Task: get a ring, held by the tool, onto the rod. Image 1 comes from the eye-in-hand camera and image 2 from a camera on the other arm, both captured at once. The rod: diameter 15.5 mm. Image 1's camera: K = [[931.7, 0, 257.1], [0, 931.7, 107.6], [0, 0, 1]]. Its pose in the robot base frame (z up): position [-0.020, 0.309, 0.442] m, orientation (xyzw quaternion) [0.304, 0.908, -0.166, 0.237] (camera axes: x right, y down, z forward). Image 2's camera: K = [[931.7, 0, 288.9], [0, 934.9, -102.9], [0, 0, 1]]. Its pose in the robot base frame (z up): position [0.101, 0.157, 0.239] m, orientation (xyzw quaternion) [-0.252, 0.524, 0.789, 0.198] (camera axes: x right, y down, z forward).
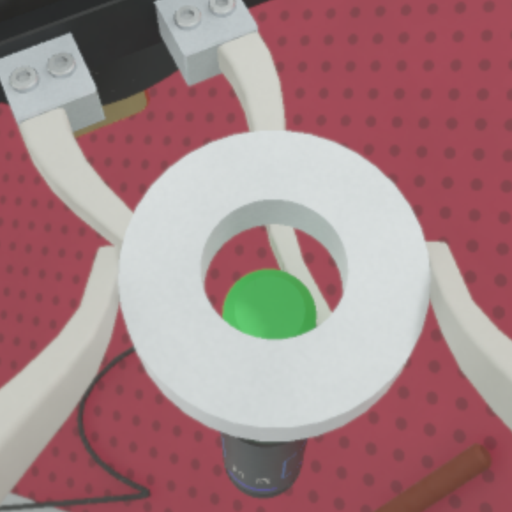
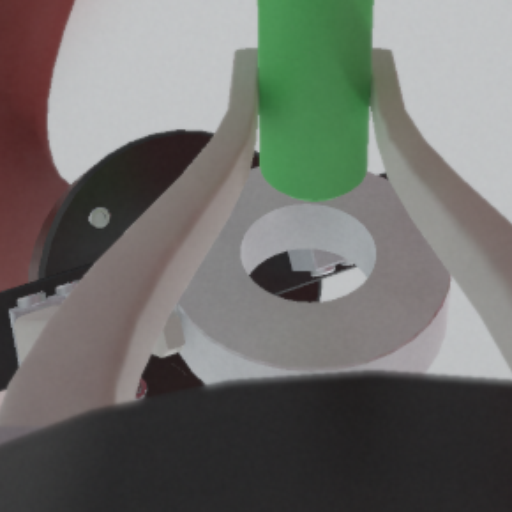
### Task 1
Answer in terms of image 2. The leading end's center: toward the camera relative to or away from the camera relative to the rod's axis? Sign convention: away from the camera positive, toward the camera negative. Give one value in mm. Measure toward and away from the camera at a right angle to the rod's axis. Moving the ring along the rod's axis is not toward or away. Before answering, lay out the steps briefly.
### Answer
Image 2: leading end at (308, 249), rod at (313, 174)
Image 1: leading end at (273, 289), rod at (269, 309)
Let g be the gap along the axis, d the offset away from image 2's camera, and s the offset to the right in image 2
s ≈ -0.7 mm
In image 2 it looks 11.0 mm out along the axis: 0.78 g - 0.62 d = 11.0
In image 1 it looks 3.0 mm out along the axis: 0.31 g - 0.82 d + 0.48 s = 3.0
Solving: g = 15.5 mm, d = 1.8 mm
Answer: 1.8
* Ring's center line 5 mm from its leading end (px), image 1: (273, 277)
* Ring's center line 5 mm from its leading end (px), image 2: (307, 275)
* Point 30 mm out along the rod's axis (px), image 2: (311, 331)
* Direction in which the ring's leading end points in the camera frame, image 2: [0.00, -0.93, -0.37]
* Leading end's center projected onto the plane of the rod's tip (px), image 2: (309, 166)
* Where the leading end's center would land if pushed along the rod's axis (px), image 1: (271, 321)

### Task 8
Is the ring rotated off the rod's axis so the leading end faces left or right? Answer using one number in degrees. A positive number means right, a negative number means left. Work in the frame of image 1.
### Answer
0
